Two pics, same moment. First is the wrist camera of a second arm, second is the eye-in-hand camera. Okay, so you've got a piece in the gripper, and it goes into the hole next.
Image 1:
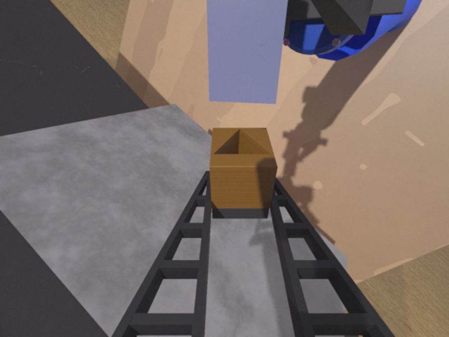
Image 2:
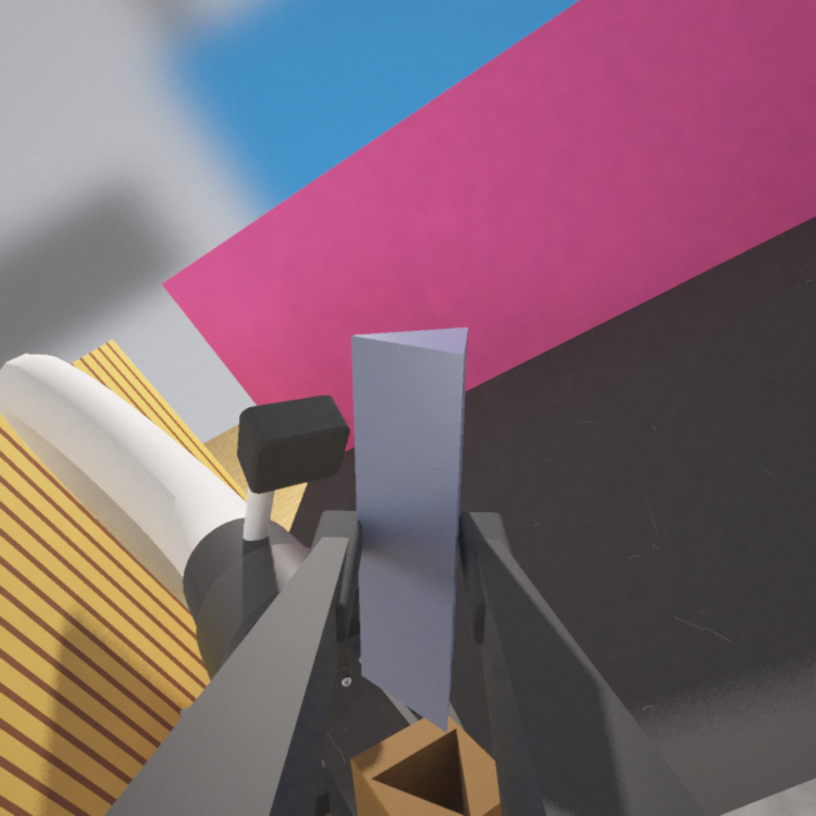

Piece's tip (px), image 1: (243, 98)
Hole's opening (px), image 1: (241, 144)
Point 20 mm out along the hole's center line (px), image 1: (243, 110)
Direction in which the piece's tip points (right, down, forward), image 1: [-0.01, 0.88, 0.47]
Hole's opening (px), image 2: (432, 772)
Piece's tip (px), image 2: (420, 682)
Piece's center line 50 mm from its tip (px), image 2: (423, 526)
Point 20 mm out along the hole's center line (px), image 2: (425, 709)
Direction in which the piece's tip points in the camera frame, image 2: [-0.01, 0.94, 0.34]
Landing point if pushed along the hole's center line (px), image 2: (429, 766)
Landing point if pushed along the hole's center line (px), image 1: (240, 146)
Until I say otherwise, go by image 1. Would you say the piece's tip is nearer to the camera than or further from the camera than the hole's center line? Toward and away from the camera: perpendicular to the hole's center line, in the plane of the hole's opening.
Nearer
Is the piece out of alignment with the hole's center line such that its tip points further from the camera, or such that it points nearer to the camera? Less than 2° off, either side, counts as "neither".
Nearer
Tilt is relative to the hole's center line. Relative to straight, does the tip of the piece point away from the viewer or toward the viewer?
toward
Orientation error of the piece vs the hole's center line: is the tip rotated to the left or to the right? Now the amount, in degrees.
Right, 1°
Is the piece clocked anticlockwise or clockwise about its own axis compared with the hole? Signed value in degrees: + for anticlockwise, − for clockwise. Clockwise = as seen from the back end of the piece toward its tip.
-10
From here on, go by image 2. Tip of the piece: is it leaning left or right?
Left.
